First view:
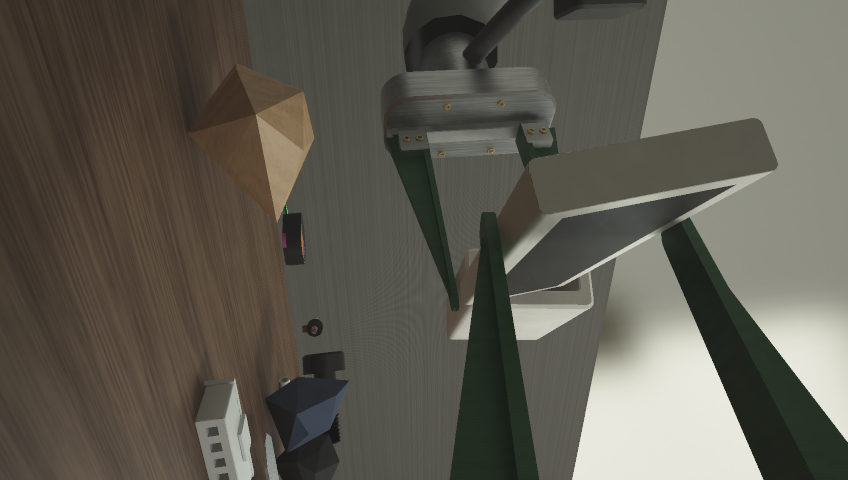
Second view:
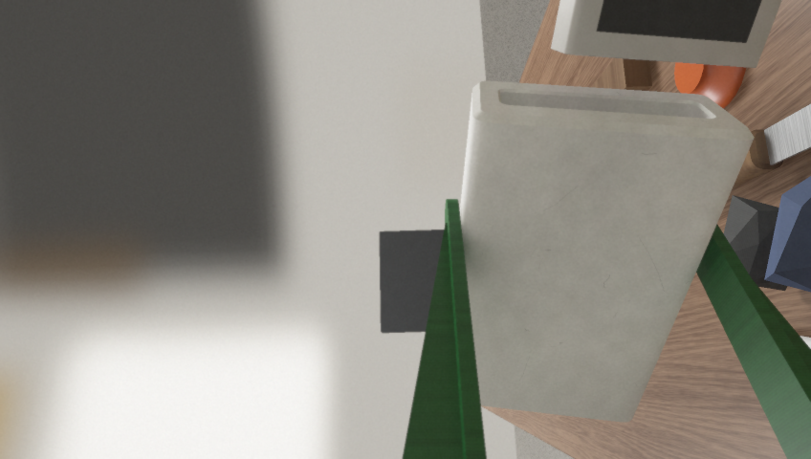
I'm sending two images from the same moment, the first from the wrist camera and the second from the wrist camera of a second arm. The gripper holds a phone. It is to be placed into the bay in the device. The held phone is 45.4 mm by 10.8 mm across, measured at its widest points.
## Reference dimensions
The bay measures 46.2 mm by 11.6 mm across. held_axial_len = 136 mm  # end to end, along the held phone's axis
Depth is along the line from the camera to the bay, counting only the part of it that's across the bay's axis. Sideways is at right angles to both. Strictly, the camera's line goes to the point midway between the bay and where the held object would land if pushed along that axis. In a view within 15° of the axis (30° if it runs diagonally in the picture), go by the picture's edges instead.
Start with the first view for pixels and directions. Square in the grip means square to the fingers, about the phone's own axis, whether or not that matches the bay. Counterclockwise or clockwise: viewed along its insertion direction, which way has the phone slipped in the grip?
It has slipped counterclockwise in the grip.

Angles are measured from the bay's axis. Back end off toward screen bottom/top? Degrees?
Toward screen bottom, 6°

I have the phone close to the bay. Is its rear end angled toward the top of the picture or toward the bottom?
Bottom

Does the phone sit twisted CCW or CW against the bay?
It sits twisted 12° CCW.

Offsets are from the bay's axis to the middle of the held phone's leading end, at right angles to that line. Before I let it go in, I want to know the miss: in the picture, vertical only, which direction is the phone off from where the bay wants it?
Down

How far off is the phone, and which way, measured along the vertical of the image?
5.3 mm toward the bottom

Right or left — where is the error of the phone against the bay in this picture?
Left

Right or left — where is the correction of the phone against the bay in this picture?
Right

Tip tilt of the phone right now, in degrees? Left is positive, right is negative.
-2°
